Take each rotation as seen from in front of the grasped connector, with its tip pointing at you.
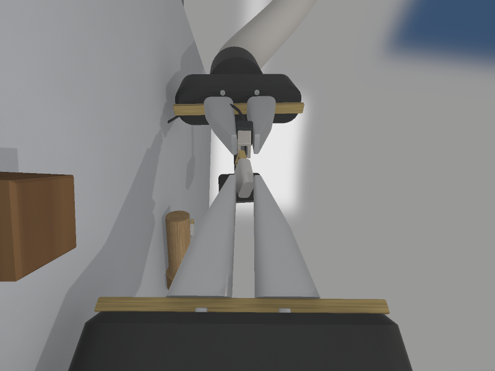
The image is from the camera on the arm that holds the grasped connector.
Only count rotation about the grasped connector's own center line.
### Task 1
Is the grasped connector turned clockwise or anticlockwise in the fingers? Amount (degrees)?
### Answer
Anticlockwise, 16°

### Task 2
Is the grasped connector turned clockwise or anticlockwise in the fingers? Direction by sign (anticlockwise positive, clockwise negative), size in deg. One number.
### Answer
16
